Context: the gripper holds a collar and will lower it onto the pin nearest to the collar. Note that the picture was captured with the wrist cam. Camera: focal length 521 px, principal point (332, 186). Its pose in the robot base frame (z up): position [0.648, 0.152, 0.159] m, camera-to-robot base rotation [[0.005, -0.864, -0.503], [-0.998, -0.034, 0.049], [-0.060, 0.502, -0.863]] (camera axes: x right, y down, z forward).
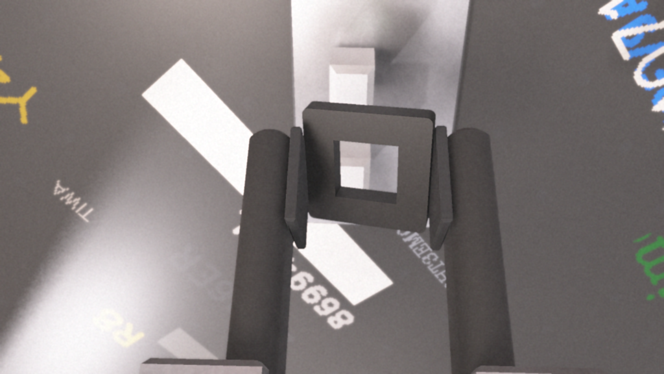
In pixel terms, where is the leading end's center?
(370, 162)
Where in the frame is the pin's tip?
(351, 89)
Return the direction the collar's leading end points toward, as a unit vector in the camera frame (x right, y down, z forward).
[0.29, -0.48, 0.83]
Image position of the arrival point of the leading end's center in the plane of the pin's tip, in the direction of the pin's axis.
(369, 96)
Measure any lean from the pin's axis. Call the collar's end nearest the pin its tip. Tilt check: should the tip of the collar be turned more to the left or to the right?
left
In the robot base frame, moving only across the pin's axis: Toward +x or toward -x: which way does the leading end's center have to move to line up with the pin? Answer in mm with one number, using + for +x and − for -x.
2
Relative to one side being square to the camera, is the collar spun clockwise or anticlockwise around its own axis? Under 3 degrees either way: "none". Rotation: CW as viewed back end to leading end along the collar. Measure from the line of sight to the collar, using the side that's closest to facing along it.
Anticlockwise
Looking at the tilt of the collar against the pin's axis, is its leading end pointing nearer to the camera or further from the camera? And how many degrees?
0 degrees
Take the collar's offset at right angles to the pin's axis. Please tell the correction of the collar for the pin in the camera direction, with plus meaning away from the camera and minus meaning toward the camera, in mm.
-2 mm
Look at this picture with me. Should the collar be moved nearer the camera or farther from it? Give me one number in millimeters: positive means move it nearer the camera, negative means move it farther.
+2 mm
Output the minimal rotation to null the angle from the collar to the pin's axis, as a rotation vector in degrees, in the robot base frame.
[13, 0, 0]
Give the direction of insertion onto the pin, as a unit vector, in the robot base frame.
[0.00, 0.00, -1.00]
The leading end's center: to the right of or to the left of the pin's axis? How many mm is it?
5 mm right
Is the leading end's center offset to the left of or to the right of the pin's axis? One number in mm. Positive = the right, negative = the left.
5
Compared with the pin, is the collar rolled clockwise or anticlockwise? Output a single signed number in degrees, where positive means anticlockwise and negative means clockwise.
2
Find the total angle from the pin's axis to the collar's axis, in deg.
13
